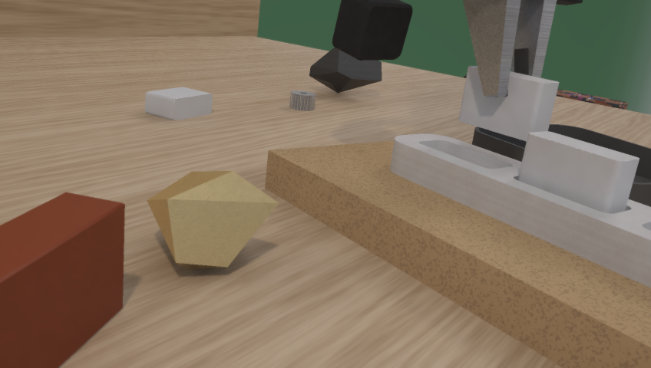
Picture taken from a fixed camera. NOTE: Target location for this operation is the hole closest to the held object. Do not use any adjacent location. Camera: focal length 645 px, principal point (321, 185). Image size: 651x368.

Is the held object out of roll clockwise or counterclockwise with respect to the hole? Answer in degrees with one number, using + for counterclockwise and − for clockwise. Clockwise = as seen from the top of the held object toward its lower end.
3

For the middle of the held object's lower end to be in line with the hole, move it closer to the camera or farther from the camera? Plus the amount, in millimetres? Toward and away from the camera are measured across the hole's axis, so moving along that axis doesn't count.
Closer, 12.7 mm

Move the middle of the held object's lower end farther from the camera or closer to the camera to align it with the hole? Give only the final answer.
Closer

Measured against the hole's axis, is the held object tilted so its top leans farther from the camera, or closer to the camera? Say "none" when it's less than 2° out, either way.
none

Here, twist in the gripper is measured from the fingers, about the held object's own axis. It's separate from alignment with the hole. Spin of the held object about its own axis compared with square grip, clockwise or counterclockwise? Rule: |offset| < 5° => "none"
none

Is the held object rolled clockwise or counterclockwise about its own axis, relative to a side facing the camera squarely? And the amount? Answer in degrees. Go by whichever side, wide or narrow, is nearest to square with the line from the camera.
Clockwise, 33°
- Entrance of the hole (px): (464, 153)
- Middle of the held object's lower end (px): (500, 129)
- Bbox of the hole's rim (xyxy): [415, 139, 516, 169]
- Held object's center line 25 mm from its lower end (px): (511, 75)
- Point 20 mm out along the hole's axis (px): (472, 110)
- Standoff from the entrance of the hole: 10.9 mm
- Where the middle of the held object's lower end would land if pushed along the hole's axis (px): (496, 152)
